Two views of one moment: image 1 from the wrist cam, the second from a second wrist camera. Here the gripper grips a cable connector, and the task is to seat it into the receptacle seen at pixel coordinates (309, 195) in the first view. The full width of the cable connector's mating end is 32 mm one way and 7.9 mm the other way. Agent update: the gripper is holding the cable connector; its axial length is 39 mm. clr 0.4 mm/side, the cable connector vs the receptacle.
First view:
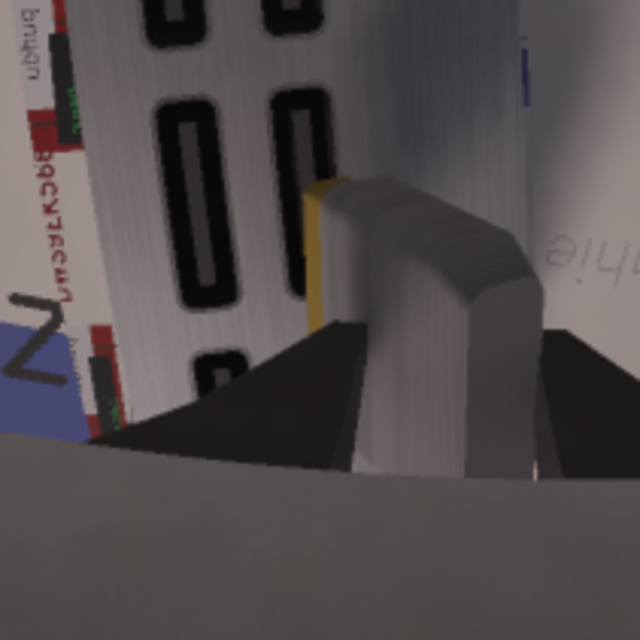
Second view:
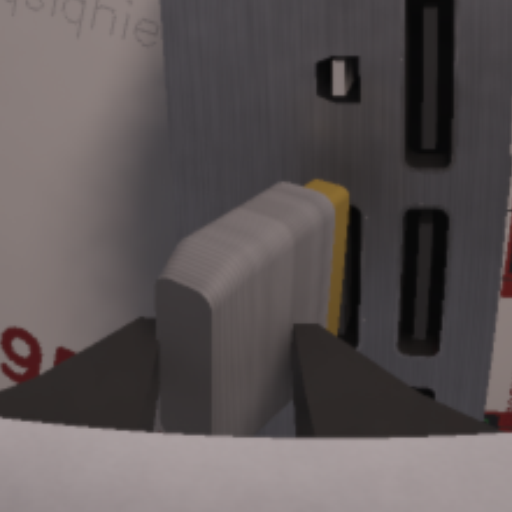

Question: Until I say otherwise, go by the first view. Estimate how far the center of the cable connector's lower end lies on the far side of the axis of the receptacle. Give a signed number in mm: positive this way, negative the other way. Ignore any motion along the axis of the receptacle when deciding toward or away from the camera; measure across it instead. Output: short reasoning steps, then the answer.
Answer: The first view: leading end at x=331, y=287, receptacle at x=309, y=195
The second view: leading end at x=324, y=263, receptacle at x=338, y=280
Let g be the gap along the axis, d the offset away from the first view's camera, and s the offset to the right in the first view
s ≈ -1.4 mm
In the first view it looks 13.2 mm out along the axis: 0.38 g + 0.92 d + 0.01 s = 13.2
In the second view it looks -2.2 mm out along the axis: 0.49 g - 0.76 d + 0.42 s = -2.2
Solving: g = 11.6 mm, d = 9.6 mm
=> 9.6

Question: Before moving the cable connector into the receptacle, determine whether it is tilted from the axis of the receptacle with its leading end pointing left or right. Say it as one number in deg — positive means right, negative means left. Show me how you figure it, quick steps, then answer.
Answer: Leading end at x=331, y=287
30 mm back along its center line: x=455, y=373
If it were straight, that would be at x=370, y=400
The difference has a component of 89.8 px right
At about 8.66 px/mm, that's 89.8 / 8.66 = 10.4 mm
Its tail end leans asin(10.4 / 30) = 20° that way, so its leading end points left
=> -20

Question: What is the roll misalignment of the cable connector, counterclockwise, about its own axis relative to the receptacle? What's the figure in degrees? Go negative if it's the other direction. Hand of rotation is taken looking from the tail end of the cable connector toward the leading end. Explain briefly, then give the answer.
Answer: Across its leading end, its midline runs from x=328, y=178 to x=333, y=386
Matched to the receptacle, that would run from x=320, y=180 to x=341, y=384
So it's rolled about 5° clockwise
=> -5
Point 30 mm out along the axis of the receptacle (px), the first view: x=341, y=284
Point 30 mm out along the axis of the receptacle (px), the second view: x=308, y=365
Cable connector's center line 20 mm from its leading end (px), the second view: x=260, y=313
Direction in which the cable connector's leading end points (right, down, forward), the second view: [0.62, -0.22, 0.75]
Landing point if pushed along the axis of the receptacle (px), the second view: x=335, y=236
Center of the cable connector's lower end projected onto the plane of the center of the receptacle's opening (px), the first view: x=319, y=253

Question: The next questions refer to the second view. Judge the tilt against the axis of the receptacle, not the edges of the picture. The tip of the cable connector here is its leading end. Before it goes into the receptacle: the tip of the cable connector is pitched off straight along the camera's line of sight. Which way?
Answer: Toward the lens

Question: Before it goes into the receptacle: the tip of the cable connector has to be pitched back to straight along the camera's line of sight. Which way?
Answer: Away from the lens

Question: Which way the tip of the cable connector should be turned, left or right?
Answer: It should be turned to the left.

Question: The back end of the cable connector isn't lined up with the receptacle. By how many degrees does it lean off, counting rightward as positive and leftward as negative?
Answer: -19°
